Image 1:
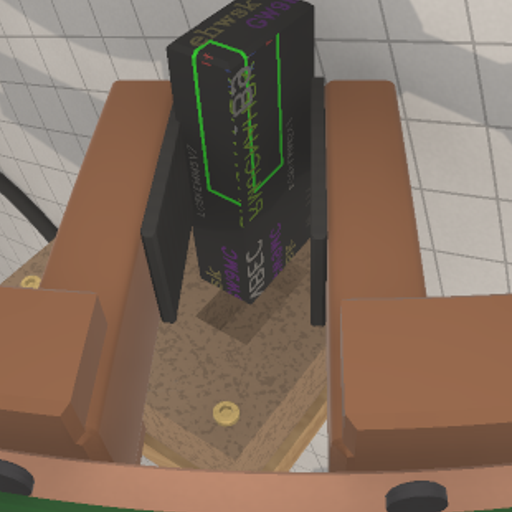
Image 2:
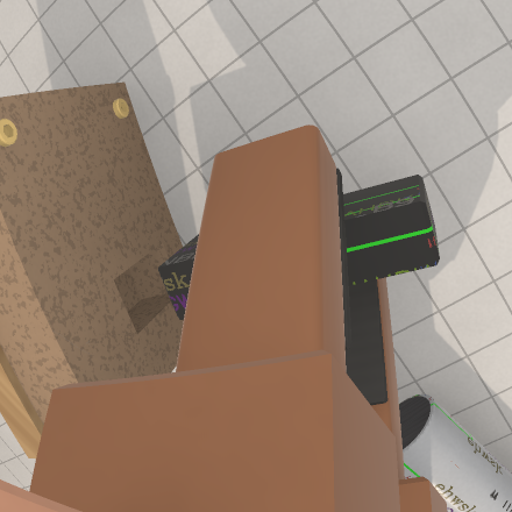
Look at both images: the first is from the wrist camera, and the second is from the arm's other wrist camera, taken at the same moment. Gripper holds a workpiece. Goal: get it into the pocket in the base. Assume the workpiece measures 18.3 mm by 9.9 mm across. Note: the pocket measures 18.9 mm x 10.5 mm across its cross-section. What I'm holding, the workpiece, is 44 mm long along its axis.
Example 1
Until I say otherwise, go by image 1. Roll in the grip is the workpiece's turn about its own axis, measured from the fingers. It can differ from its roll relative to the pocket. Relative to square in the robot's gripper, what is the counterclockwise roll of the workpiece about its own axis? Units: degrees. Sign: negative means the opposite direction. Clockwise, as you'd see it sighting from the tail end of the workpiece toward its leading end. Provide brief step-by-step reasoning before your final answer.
Across its leading end, its midline runs from [237, 247] to [280, 268]
Square in the fingers, that would run from [232, 257] to [285, 258]
So it's rolled about 32° clockwise
Answer: -32
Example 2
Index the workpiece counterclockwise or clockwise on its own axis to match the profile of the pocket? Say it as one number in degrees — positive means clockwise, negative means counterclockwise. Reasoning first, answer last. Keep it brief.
Across its leading end, its midline runs from [237, 247] to [280, 268]
Matched to the pocket, that would run from [237, 247] to [280, 268]
So it's rolled about 0°
Answer: 0
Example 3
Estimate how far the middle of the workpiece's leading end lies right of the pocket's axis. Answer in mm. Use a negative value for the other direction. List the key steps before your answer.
Leading end at [259, 257], pocket at [253, 293]
Gap along the axis ≈ 7.2 mm
Pushed straight in, it lands at [261, 285]
Its miss has a component of 8.1 px right
Scale that way ≈ 5.87 px/mm
Offset = 8.1 / 5.87 = 1.4 mm
Answer: 1.4
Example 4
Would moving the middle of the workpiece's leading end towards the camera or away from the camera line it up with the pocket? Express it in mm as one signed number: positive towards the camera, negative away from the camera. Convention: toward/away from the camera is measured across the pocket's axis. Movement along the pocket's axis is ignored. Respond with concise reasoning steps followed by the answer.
Image 1: leading end at [259, 257], pocket at [253, 293]
Image 2: leading end at [187, 274], pocket at [150, 285]
Let g be the gap along the axis, d the offset away from image 1's camera, and s the offset to the right in image 1
s ≈ 1.4 mm
In image 1 it looks 5.8 mm out along the axis: 0.63 g + 0.78 d - 0.01 s = 5.8
In image 2 it looks -0.5 mm across the axis (down is positive): -0.82 d + 0.57 s = -0.5
Solving: g = 7.3 mm, d = 1.6 mm
Answer: 1.6
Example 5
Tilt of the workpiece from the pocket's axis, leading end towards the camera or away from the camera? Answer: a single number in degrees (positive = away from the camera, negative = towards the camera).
0
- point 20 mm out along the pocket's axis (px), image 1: [246, 210]
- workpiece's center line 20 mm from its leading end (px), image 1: [252, 166]
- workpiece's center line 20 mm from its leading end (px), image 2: [288, 250]
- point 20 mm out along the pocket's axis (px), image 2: [246, 263]
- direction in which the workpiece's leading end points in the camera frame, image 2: [-0.93, 0.24, 0.28]
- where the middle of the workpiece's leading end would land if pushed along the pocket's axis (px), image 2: [155, 281]
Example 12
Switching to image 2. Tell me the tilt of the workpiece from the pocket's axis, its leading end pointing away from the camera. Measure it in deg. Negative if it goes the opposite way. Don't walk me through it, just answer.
0
